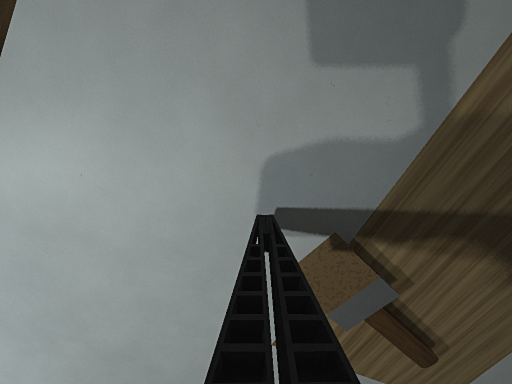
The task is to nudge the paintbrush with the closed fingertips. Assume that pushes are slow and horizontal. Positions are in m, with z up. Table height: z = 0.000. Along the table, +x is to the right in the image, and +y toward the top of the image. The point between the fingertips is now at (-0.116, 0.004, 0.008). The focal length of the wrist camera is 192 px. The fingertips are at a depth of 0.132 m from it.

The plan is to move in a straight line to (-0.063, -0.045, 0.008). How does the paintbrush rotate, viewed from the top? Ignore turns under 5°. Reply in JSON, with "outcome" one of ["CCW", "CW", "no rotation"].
{"outcome": "no rotation"}

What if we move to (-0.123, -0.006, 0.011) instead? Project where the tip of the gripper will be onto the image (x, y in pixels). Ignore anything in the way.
(254, 238)
